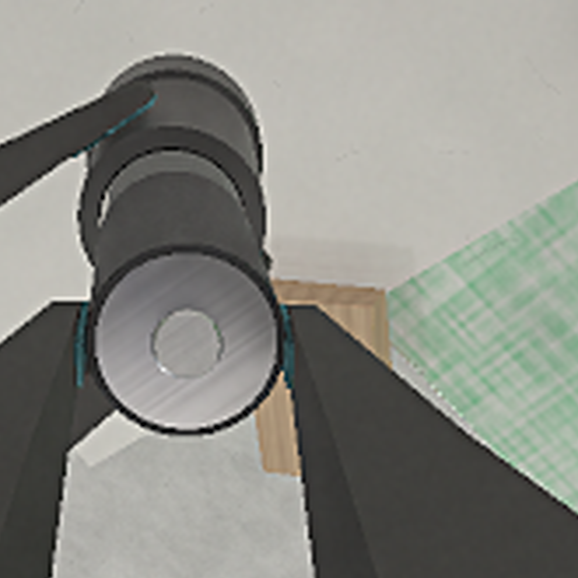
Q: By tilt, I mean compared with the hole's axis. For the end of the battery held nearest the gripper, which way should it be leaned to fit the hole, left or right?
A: left

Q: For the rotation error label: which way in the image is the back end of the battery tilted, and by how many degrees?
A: Right, 2°

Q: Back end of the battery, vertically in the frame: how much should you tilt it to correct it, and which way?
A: 4°, down

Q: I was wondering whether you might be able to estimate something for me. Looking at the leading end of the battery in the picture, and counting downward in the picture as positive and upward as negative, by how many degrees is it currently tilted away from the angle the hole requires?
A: +4°
